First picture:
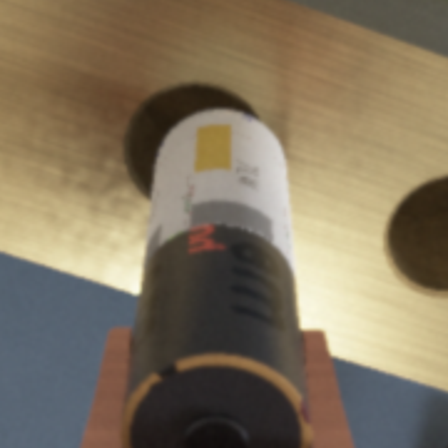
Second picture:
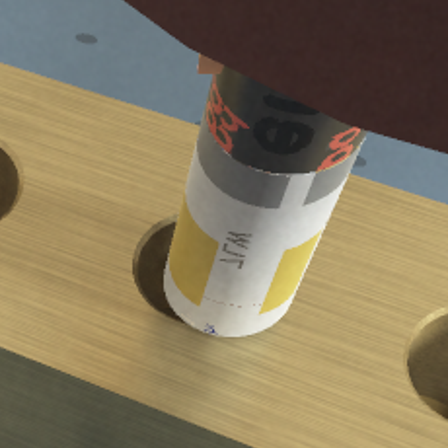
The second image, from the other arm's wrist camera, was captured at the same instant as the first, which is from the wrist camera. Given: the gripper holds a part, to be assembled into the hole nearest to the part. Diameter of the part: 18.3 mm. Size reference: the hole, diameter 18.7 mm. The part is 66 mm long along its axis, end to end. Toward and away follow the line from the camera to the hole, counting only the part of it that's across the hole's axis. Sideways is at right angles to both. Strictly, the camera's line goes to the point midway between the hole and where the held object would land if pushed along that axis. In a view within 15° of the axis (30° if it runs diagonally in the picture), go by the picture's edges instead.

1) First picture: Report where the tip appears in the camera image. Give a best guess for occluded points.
[220, 170]
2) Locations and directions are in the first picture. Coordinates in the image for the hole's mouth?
[195, 151]
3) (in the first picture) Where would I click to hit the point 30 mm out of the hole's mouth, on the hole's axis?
[191, 246]
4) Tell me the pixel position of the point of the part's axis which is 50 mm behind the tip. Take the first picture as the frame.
[217, 355]
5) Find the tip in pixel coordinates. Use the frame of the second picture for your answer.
[227, 283]
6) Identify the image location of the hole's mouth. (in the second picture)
[202, 266]
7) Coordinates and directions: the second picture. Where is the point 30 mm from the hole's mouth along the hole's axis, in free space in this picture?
[245, 130]
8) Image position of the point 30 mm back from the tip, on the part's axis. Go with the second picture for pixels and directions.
[273, 149]
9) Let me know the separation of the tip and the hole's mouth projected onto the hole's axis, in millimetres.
0.2 mm
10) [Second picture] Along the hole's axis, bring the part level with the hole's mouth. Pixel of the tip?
[227, 284]
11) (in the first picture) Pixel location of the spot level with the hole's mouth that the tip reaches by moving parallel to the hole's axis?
[220, 169]
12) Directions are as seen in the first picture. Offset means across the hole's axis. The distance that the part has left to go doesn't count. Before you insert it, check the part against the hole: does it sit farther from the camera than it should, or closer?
Farther
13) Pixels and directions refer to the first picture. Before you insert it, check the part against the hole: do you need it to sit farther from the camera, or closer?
Closer
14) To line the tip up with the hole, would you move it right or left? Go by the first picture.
left
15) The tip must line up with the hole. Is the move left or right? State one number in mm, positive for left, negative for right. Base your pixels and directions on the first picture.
+3.7
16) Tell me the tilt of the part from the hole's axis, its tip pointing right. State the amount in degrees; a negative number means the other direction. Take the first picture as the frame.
+1
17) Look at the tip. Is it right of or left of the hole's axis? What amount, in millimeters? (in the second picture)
right, 4.2 mm
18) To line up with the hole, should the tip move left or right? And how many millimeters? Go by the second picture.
left, 4.2 mm
